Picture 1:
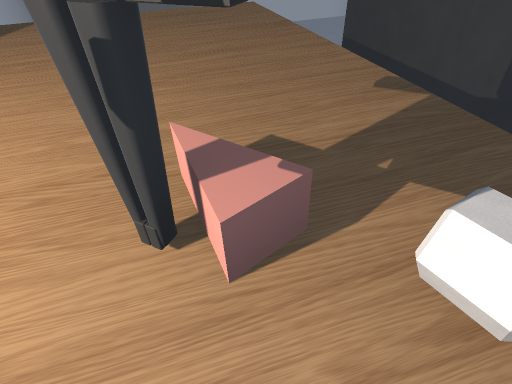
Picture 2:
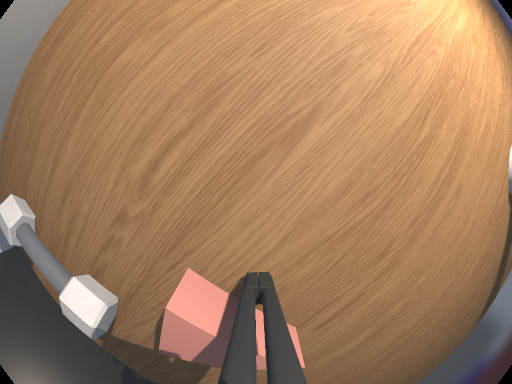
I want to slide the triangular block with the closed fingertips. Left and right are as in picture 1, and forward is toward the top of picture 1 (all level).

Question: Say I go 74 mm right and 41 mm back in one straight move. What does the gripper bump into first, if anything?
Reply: The triangular block
